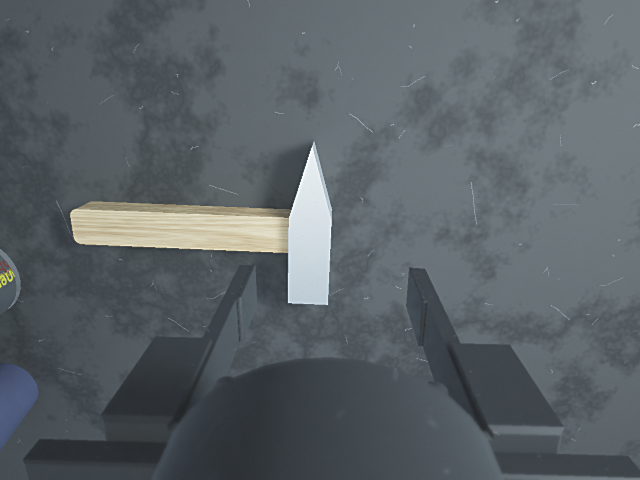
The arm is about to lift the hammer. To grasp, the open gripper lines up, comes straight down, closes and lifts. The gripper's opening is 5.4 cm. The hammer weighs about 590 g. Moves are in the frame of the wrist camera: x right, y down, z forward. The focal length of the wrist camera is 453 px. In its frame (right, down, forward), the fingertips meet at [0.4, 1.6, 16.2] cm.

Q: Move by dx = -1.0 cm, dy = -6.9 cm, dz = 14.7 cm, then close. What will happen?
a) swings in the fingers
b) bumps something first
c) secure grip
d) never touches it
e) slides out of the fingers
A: a

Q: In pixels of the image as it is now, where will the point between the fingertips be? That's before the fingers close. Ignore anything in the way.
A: [311, 162]

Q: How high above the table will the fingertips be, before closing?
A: 0.8 cm
